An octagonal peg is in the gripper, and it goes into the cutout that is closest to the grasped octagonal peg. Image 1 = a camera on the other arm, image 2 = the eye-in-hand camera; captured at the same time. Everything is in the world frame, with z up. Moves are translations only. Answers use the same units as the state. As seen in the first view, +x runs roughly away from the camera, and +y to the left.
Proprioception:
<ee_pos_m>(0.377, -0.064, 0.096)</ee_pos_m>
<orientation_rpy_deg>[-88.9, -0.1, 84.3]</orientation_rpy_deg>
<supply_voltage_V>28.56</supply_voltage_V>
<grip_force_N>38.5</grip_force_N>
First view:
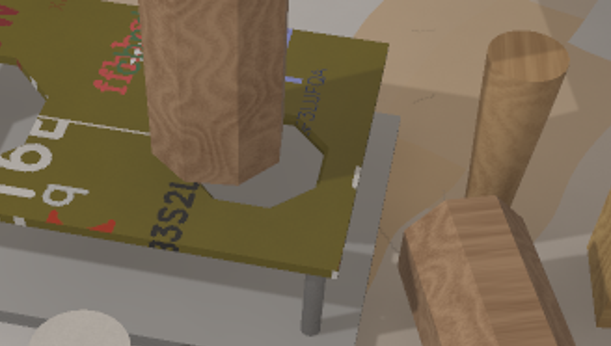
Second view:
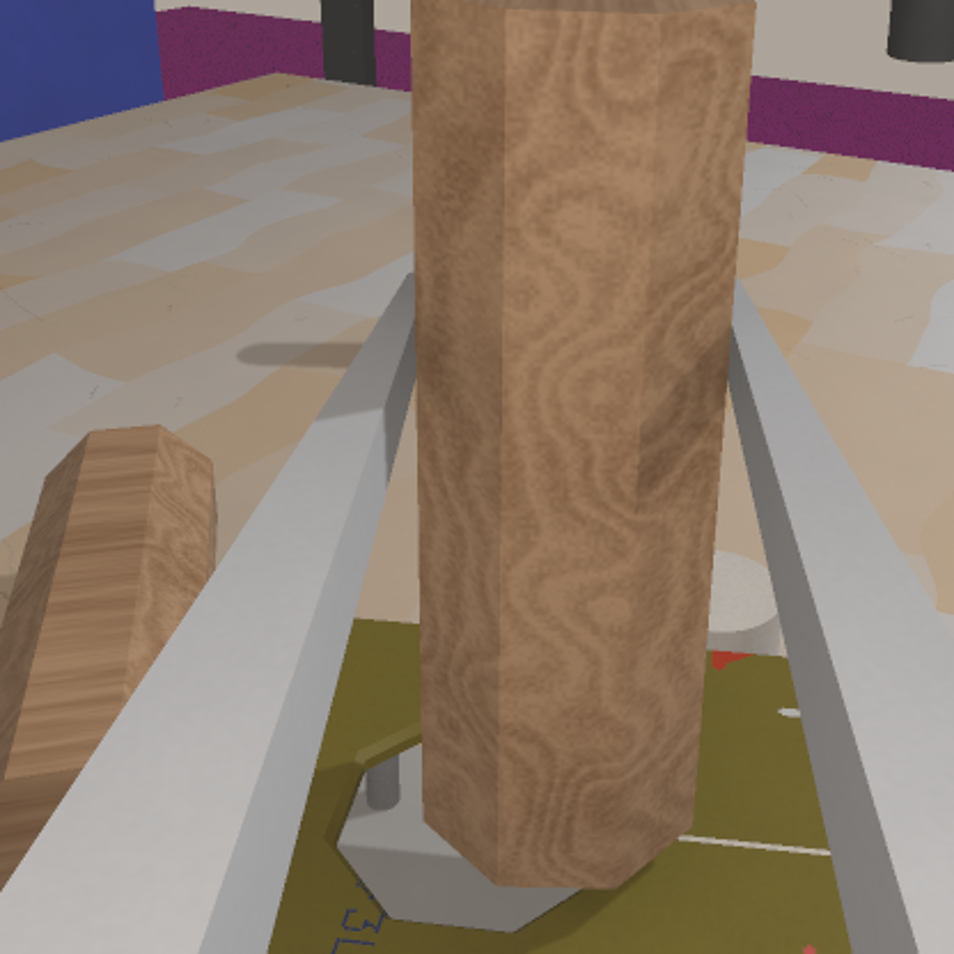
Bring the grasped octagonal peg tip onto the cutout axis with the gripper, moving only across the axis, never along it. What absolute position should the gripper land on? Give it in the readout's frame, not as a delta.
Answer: (0.376, -0.073, 0.096)
